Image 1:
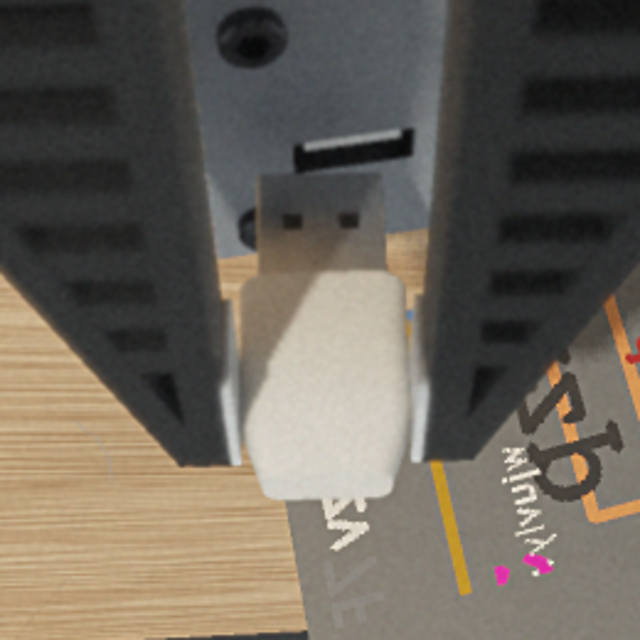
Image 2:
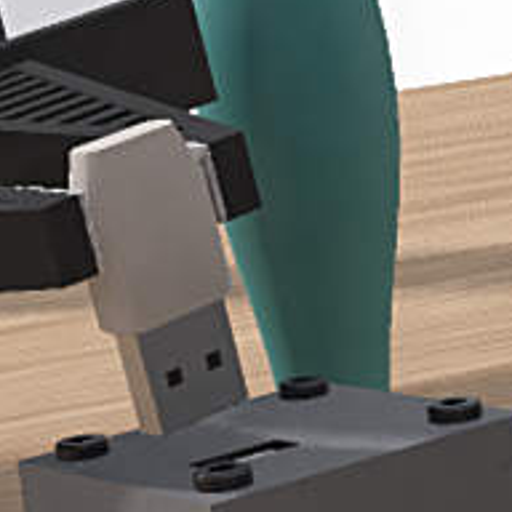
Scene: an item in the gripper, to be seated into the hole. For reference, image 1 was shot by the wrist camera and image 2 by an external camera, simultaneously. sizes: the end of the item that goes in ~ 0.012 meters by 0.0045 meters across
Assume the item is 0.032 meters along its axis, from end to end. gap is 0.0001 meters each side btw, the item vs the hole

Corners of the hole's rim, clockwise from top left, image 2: (186, 465), (277, 439), (301, 443), (210, 470)
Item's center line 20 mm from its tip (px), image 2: (149, 242)
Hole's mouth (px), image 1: (353, 151)
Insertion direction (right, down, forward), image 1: [-0.18, -0.88, 0.45]

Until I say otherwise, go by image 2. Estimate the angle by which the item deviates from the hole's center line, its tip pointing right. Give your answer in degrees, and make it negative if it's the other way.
7

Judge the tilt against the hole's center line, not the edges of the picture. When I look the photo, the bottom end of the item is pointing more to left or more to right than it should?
right

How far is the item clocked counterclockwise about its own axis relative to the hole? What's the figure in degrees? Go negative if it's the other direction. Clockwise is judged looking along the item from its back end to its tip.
0
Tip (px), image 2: (195, 416)
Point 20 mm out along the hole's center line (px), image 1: (392, 320)
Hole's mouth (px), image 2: (244, 454)
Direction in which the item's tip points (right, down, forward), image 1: [-0.03, -0.89, 0.45]
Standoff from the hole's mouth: 0.51 cm
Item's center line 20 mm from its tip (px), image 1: (324, 366)
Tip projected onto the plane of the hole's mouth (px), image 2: (202, 461)
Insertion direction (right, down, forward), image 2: [0.13, 0.99, 0.10]
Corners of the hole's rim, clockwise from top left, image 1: (292, 144), (415, 127), (413, 157), (294, 174)
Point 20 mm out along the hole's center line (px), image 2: (220, 274)
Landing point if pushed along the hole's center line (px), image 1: (311, 144)
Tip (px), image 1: (320, 185)

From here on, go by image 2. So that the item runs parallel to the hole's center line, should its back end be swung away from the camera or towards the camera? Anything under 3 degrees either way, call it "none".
Away

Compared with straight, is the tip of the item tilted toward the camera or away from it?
The tip is tilted 5° away from the camera.

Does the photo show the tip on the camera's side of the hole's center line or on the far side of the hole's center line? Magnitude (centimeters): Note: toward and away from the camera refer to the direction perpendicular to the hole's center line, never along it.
0.06 cm to the camera's side

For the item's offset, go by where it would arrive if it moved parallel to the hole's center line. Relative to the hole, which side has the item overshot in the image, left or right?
Left

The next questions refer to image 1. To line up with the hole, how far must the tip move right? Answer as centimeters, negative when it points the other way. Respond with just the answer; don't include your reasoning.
0.40

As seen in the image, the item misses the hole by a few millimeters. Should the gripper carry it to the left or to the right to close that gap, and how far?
To the right, 4.0 mm
